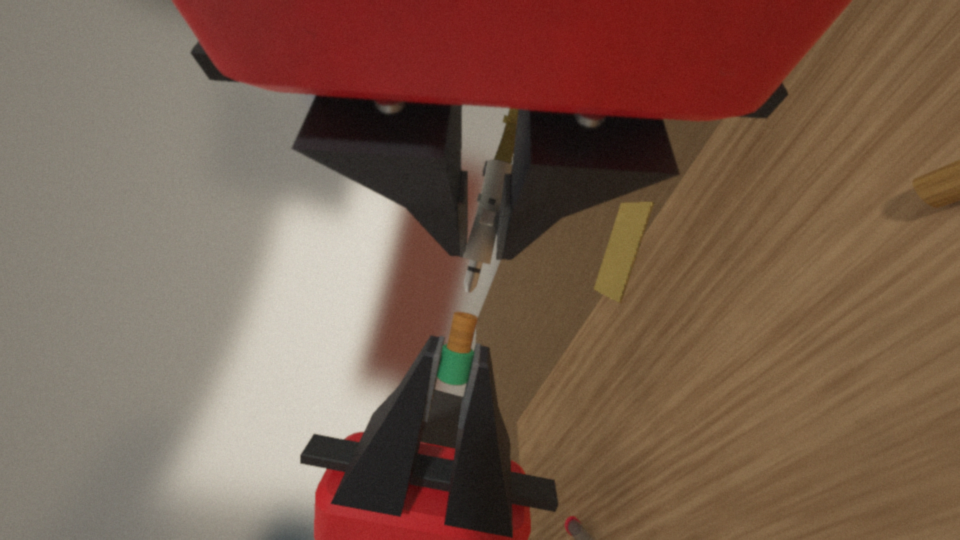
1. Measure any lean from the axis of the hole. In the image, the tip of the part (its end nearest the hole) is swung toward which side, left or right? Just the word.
left

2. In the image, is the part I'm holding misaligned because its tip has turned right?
No

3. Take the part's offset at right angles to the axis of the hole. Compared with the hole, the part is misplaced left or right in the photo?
Left

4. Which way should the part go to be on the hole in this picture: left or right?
right
